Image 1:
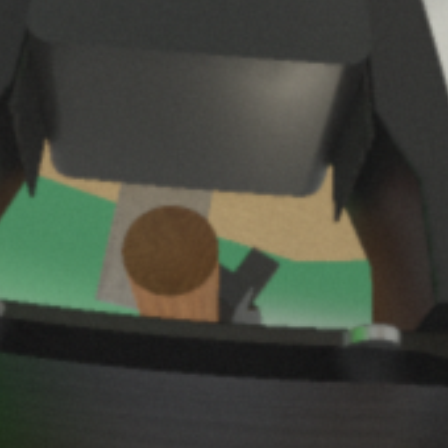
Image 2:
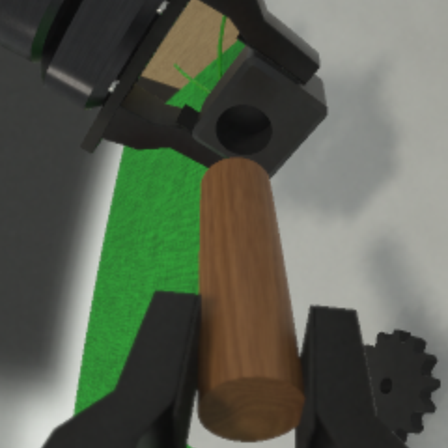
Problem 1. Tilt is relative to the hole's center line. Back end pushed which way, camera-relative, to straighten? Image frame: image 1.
Toward the camera.
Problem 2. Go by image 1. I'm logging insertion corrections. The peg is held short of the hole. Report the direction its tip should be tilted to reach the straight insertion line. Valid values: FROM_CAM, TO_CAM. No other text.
FROM_CAM
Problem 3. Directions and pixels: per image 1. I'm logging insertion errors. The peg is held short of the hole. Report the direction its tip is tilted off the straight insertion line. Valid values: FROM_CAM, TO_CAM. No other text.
TO_CAM
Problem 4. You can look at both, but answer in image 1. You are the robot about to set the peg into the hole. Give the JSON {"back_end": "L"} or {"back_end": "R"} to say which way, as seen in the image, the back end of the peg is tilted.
{"back_end": "R"}
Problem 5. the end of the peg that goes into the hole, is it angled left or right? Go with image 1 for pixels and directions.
left
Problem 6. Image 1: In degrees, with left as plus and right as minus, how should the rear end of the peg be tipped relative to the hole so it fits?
+4°
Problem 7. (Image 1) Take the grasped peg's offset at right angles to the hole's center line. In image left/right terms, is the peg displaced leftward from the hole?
No
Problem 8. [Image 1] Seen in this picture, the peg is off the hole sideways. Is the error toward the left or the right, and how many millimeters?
Toward the right, 3 mm
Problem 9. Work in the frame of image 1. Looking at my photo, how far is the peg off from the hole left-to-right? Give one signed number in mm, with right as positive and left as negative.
+3 mm
